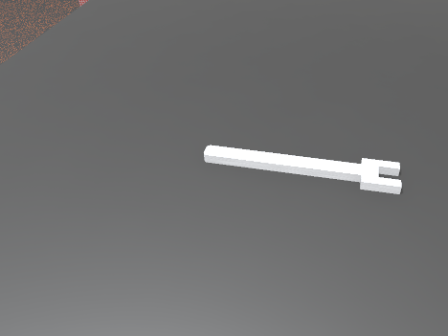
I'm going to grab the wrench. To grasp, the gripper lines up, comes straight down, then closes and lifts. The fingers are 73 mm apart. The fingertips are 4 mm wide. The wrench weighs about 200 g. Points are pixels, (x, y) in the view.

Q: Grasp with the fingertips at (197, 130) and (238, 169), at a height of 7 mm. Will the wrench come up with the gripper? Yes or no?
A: No
